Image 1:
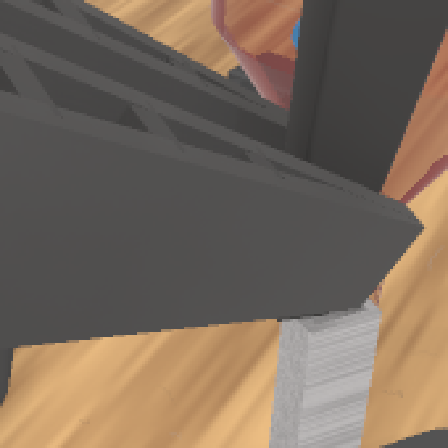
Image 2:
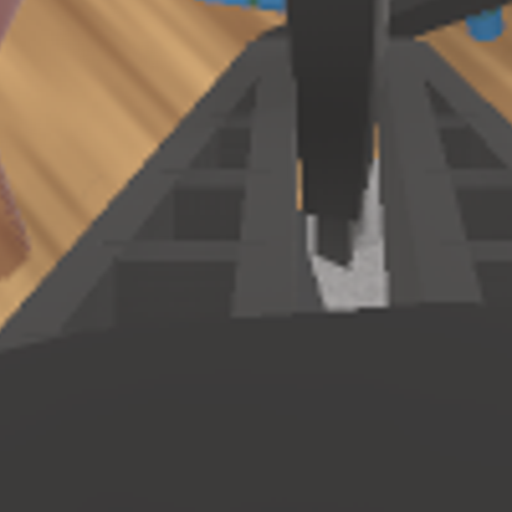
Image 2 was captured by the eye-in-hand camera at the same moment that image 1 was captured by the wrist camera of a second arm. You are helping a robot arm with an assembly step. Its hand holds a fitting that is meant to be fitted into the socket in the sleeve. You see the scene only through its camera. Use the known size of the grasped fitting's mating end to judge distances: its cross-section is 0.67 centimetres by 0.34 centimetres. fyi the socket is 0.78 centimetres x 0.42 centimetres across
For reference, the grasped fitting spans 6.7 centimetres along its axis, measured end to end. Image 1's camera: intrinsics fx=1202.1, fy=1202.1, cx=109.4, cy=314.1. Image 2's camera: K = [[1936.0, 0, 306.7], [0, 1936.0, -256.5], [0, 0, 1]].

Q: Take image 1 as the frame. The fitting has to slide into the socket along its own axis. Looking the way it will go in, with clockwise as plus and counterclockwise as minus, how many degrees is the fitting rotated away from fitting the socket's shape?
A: +11°
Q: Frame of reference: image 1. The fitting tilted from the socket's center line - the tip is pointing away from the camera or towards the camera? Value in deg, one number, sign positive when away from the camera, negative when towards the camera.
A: 9
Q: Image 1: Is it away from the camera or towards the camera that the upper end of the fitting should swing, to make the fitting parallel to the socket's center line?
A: Away
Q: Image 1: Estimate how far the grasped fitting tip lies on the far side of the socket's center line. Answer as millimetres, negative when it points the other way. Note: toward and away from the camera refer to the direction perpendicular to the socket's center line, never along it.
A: -2.6
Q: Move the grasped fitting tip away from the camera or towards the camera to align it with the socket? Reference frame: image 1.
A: Away
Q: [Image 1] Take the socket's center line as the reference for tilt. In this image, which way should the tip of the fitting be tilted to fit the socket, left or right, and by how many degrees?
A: Right, 6 degrees
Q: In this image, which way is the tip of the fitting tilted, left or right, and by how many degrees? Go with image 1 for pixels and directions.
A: Left, 6 degrees
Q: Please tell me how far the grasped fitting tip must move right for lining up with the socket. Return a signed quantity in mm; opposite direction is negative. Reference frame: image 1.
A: 4.2
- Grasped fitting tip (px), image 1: (297, 308)
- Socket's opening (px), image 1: (332, 308)
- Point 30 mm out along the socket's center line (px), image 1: (361, 82)
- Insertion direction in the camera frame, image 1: [0.00, 0.81, 0.59]
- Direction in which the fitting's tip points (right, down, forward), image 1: [-0.07, 0.69, 0.72]
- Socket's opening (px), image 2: (344, 204)
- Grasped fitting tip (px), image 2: (338, 239)
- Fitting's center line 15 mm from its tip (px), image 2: (339, 126)
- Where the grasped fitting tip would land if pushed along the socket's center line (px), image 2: (340, 247)
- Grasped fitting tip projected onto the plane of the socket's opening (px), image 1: (296, 316)
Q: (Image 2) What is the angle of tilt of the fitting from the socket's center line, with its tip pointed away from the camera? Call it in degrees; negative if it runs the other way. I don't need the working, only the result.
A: 3
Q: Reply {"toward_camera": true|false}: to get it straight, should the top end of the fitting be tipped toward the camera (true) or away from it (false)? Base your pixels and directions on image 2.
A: {"toward_camera": false}
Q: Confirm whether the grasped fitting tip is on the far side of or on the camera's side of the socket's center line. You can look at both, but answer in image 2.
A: Camera's side
